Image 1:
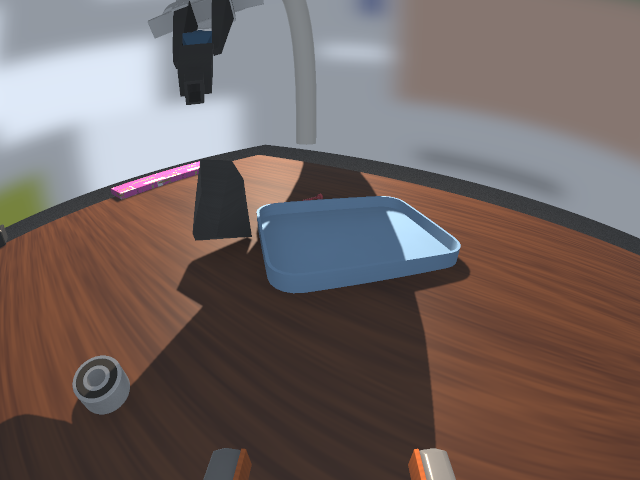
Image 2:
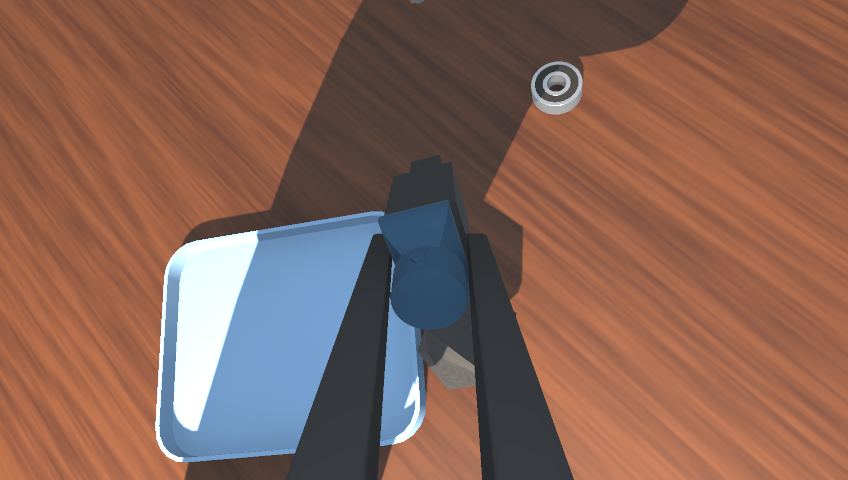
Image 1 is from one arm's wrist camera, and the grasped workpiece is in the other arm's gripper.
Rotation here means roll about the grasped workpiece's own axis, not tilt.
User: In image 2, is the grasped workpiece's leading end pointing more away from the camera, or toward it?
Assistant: Away
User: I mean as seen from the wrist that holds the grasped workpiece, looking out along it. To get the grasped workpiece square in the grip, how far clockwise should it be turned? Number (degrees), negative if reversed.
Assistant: 16
